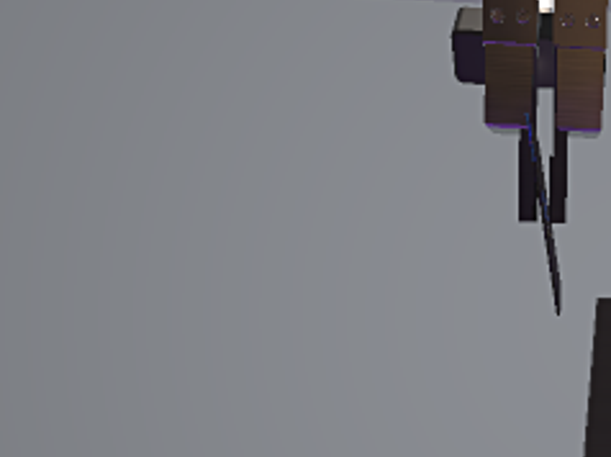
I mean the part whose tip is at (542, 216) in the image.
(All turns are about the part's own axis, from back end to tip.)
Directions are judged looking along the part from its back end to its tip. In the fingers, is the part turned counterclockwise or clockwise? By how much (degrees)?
10° clockwise
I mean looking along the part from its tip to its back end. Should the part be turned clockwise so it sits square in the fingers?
Yes
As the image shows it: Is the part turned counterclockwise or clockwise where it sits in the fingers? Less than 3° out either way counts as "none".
Counterclockwise
